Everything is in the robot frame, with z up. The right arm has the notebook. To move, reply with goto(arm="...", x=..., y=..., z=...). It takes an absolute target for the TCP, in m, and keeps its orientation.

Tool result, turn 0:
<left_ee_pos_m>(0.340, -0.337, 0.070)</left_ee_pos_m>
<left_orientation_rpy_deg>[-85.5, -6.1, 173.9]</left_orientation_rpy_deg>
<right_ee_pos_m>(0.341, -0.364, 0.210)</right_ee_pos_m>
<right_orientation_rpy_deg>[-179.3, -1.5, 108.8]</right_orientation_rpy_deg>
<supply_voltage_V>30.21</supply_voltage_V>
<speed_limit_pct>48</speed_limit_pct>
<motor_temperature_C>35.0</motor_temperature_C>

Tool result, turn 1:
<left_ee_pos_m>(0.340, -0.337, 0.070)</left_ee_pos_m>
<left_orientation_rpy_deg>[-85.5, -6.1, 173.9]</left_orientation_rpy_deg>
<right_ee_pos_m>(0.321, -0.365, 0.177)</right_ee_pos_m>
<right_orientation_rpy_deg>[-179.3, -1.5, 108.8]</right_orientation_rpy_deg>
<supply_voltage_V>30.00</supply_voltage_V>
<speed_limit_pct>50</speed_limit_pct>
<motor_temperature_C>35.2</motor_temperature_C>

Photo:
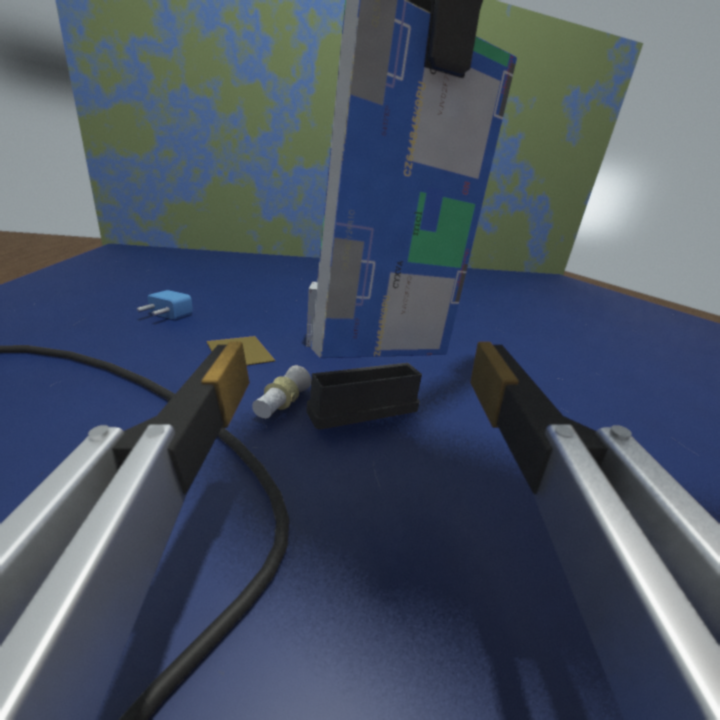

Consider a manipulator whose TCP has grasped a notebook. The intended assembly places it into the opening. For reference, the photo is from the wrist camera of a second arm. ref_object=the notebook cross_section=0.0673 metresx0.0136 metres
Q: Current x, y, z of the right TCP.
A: (0.321, -0.365, 0.177)
